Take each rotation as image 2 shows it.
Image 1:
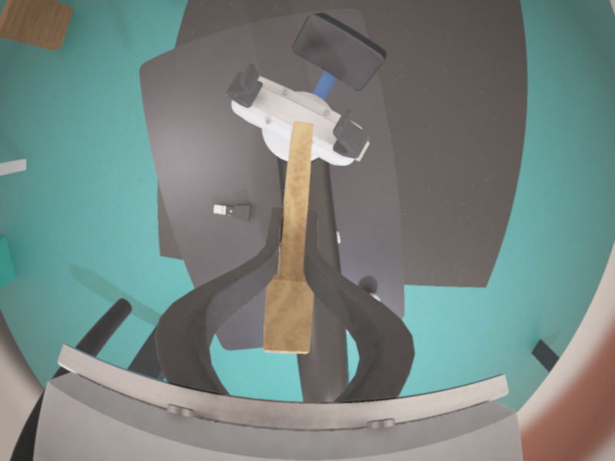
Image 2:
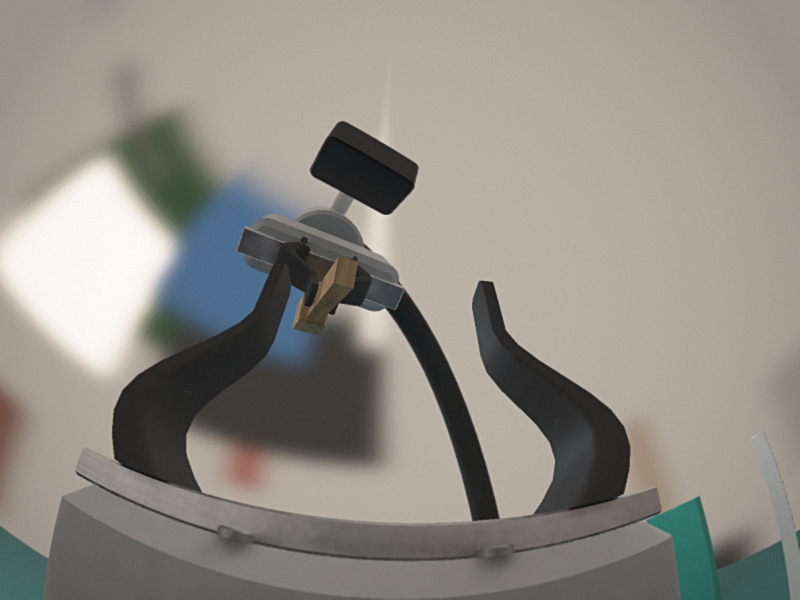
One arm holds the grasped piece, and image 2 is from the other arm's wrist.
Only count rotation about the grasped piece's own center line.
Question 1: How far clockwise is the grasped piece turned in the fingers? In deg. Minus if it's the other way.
-5.4
